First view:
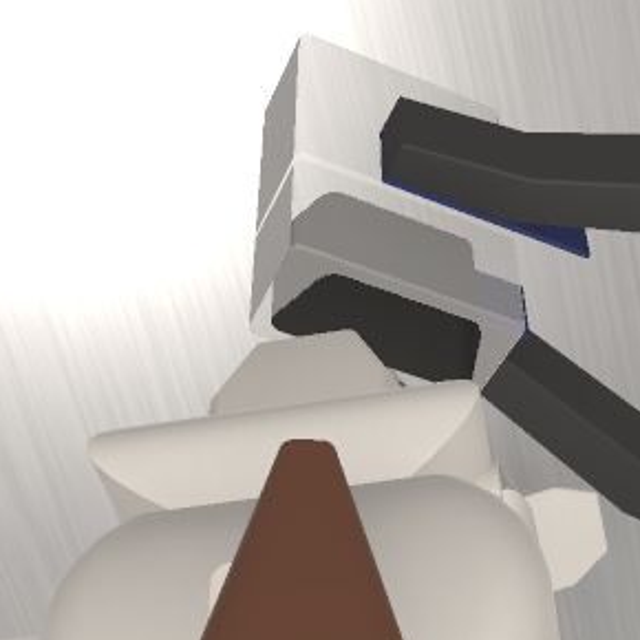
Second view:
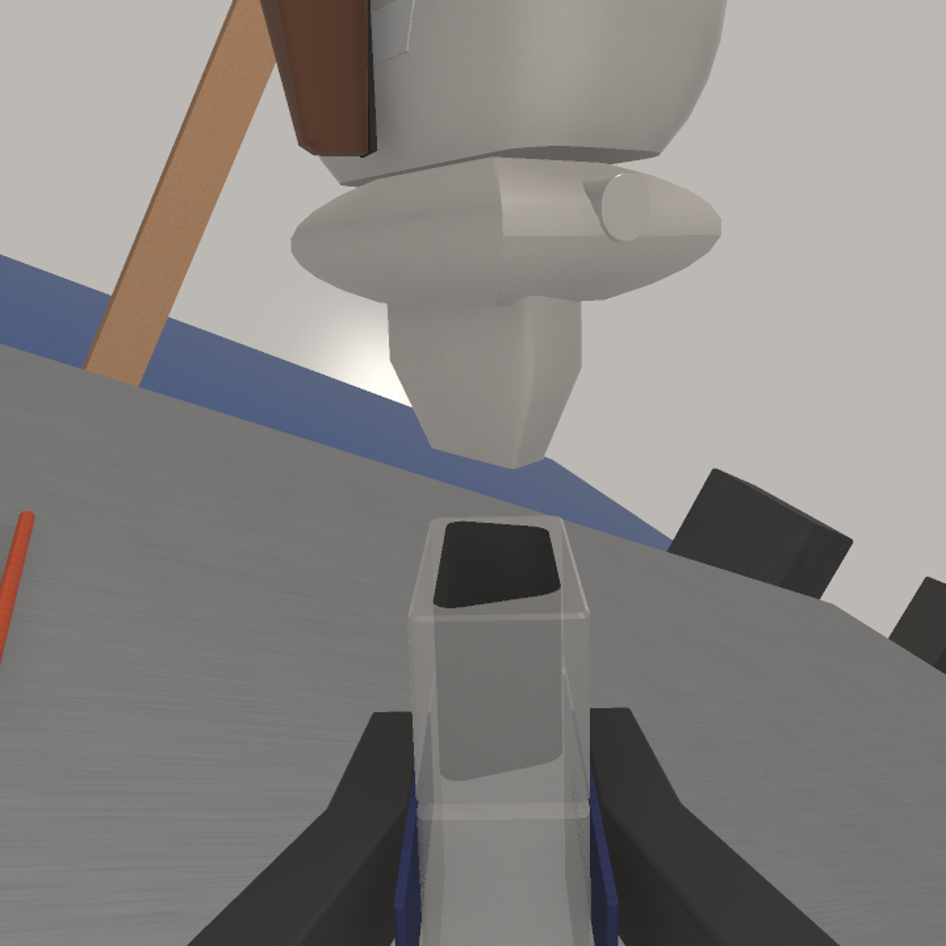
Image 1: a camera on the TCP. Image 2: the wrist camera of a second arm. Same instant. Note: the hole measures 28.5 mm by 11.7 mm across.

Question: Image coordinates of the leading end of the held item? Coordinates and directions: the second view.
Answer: [490, 454]
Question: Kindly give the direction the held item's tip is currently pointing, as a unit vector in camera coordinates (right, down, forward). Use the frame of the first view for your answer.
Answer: [0.01, -0.75, 0.67]
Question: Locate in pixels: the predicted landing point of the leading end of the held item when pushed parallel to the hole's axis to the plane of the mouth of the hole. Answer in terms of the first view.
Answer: [310, 307]
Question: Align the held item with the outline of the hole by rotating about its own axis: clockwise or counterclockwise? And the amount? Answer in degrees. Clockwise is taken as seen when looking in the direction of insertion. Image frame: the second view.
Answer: Clockwise, 36°
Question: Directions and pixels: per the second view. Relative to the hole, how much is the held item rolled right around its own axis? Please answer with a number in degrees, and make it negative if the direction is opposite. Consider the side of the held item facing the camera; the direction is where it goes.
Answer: 36
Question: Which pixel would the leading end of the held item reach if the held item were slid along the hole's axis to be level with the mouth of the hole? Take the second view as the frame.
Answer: [492, 529]
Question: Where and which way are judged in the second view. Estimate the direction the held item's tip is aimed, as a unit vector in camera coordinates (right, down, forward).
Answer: [0.03, 0.98, 0.22]
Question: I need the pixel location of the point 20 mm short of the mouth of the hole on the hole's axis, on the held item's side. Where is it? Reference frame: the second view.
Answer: [492, 361]
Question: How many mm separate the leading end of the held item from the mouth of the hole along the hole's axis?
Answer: 8.7 mm
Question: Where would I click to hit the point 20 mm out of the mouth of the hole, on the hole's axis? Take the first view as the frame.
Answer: [390, 443]
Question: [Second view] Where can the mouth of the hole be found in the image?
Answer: [497, 557]
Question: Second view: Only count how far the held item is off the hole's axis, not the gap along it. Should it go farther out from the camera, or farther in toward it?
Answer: Farther in toward the camera, 10.5 mm.
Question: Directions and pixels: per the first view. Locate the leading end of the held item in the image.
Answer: [309, 354]
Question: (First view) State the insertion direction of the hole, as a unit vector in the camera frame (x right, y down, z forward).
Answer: [0.01, -0.75, 0.67]
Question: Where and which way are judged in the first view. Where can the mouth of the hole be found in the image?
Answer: [387, 330]
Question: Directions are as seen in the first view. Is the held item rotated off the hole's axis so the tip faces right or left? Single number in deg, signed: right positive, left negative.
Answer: 0
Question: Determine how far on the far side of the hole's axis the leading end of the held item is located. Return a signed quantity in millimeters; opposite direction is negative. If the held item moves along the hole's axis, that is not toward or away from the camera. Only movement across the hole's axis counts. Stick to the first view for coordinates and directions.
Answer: -3.9
